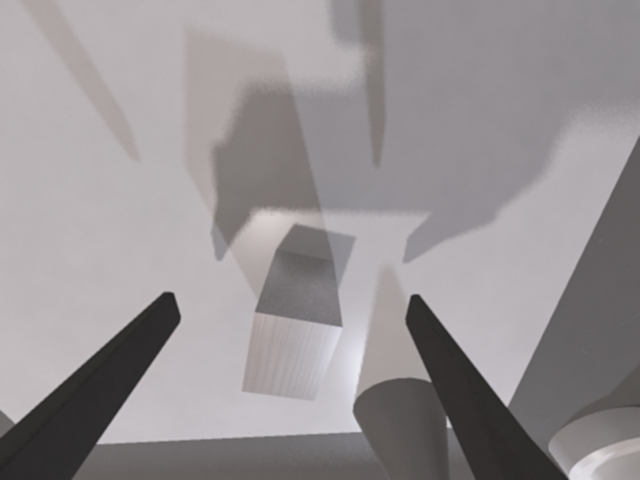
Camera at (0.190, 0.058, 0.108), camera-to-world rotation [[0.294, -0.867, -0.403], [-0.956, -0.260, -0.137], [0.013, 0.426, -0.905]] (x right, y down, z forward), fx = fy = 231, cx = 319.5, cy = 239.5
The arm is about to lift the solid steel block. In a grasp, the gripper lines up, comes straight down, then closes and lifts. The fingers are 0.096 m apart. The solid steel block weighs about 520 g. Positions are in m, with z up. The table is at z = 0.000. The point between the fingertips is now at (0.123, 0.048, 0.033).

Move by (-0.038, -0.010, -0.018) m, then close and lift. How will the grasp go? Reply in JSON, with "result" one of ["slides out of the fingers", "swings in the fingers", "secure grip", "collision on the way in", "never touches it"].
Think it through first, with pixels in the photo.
Open fingertips: (210, 338) and (381, 339)
Their height above the table: 0.015 m
Way in: clear.
The fingers overlap it by 0.032 m from their tips.
Width at the pads: 0.032 m
Once gripped, the pads press on it head-on.
Weight: about 520 g
Center of mass: (293, 318), 0.021 m horizontally from the middle of where it's gripped
The pads can hold that.
Answer: {"result": "secure grip"}
